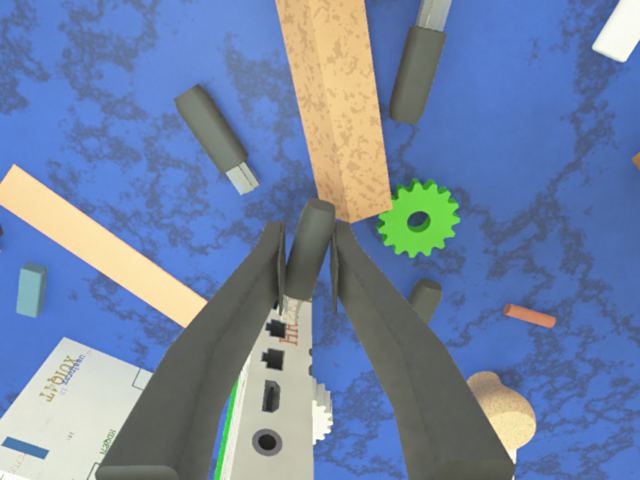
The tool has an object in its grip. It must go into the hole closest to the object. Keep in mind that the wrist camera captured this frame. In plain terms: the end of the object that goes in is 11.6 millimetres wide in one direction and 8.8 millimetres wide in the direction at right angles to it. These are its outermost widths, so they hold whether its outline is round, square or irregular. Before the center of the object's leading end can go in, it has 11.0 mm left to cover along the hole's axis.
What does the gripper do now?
Swing the object's back end 3 degrees towards the camera, pivoting on its tip. Shift the object 0.29 cm left and 0.34 cm away from the camera. Then guide it straight in.
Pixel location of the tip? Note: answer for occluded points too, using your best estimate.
[288, 316]
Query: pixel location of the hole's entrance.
[278, 328]
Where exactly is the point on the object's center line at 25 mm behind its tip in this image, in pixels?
[302, 270]
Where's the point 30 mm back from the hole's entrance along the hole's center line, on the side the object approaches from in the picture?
[292, 277]
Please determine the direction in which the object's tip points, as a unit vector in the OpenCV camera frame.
[-0.28, 0.88, 0.39]
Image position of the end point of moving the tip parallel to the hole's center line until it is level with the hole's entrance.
[282, 334]
